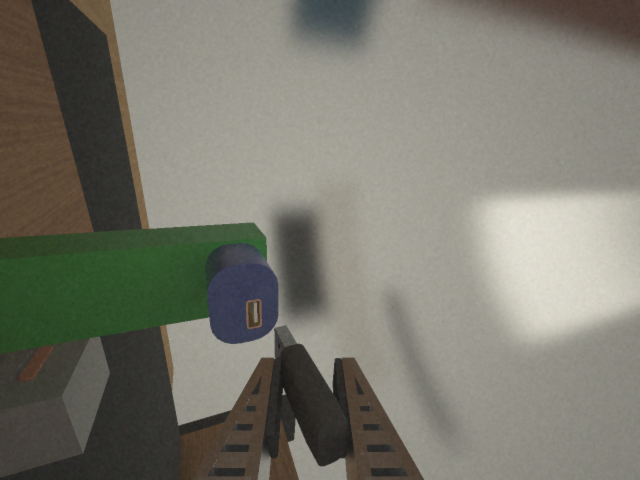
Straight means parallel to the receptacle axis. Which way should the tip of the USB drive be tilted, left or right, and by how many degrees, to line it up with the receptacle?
Right, 2 degrees

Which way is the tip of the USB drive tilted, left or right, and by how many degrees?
Left, 2 degrees

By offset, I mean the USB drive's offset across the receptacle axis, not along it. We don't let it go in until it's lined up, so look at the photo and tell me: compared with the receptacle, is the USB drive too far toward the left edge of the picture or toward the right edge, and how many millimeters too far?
Toward the right edge, 5 mm

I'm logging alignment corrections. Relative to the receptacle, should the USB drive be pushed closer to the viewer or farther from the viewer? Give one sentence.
It should be pushed farther from the viewer.

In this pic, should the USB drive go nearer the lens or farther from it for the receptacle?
Farther
